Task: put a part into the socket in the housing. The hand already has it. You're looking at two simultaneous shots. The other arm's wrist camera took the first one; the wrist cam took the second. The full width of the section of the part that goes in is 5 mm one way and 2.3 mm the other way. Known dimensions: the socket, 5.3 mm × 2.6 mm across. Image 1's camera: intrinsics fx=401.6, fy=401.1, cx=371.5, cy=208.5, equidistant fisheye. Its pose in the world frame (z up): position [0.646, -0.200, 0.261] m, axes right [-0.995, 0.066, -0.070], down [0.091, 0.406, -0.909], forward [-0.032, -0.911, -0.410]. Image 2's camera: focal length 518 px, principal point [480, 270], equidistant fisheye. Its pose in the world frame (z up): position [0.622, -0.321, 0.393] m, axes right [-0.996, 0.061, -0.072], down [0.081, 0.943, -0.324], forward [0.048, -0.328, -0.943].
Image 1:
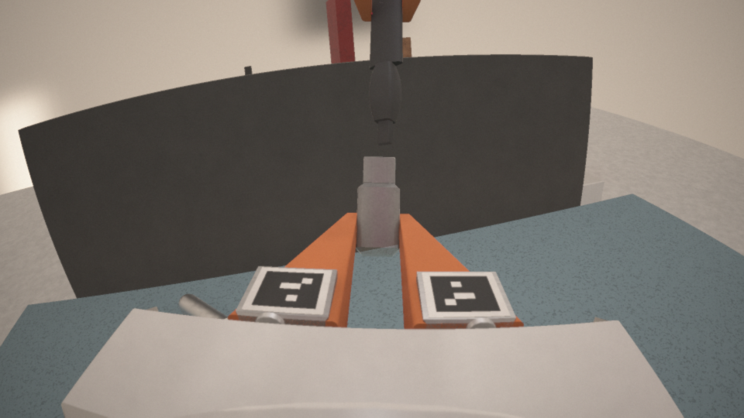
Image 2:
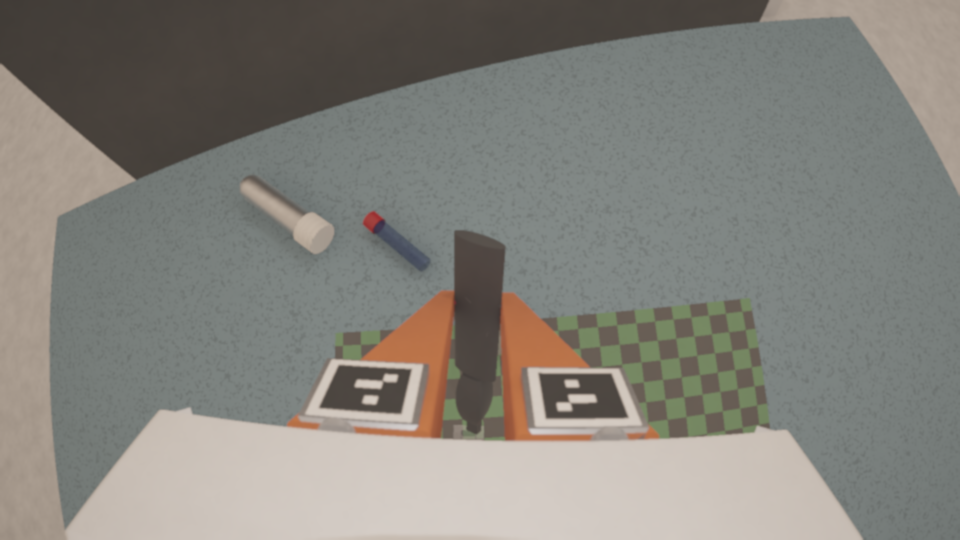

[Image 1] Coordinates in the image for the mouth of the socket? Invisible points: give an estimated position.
[379, 160]

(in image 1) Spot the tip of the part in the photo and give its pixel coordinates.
[384, 143]

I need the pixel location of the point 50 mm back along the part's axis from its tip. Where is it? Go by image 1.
[386, 16]

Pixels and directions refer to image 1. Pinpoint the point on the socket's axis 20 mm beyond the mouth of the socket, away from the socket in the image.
[380, 105]

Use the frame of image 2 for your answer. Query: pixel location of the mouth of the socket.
[468, 433]

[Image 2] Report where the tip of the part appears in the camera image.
[473, 430]

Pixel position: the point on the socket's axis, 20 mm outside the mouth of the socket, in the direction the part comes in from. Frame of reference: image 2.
[469, 392]

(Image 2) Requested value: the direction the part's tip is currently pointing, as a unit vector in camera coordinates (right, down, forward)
[-0.03, 0.78, 0.62]

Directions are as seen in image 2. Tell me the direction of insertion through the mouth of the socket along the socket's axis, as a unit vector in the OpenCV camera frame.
[-0.03, 0.83, 0.56]

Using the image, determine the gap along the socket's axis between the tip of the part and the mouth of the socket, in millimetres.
4.9 mm

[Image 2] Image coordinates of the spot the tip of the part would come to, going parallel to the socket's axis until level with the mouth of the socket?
[472, 439]

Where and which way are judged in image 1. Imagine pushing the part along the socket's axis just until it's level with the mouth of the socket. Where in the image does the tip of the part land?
[384, 158]

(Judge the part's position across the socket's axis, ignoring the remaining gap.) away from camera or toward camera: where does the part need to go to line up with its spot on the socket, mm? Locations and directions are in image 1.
away from camera, 2.3 mm

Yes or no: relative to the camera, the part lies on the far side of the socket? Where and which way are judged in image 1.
No

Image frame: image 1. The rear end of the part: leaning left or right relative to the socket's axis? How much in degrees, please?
Right, 0.1 degrees

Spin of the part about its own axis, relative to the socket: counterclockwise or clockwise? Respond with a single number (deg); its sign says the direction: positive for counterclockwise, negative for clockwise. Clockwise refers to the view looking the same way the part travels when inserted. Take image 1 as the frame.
-27.1

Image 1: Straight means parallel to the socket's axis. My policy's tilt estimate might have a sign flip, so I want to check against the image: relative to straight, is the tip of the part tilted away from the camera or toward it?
The tip is tilted away from the camera.

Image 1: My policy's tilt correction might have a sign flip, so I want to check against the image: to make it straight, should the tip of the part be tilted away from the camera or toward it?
The tip should be tilted toward the camera.
